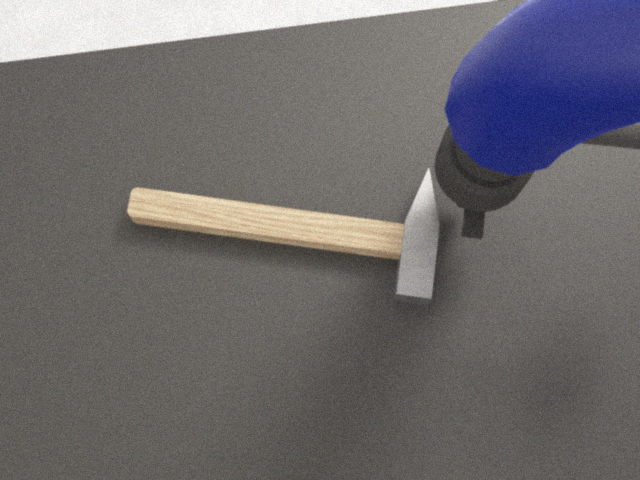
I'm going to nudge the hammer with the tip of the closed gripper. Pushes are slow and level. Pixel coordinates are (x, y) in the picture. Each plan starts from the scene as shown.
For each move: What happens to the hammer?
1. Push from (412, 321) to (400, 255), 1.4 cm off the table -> It slides along with almost no turn.
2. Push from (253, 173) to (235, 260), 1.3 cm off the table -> It slides, and turns counterclockwise by about 20° (seen from above).
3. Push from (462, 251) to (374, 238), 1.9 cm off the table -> It slides along with almost no turn.
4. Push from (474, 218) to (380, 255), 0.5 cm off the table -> It slides along with almost no turn.
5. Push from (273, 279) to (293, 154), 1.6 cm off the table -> It slides, and turns clockwise by about 35° (seen from above).
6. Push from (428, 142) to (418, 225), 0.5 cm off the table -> It slides, and turns clockwise by about 15° (seen from above).
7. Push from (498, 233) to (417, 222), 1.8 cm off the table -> It slides, and turns counterclockwise by about 10° (seen from above).
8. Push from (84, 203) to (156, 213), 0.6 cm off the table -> It slides along with almost no turn.
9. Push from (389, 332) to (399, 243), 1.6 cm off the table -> It slides along with almost no turn.
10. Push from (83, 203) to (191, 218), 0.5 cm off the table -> It slides along with almost no turn.
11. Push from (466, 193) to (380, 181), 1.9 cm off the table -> It slides, and turns counterclockwise by about 35° (seen from above).
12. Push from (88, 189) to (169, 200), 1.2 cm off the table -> It slides along with almost no turn.
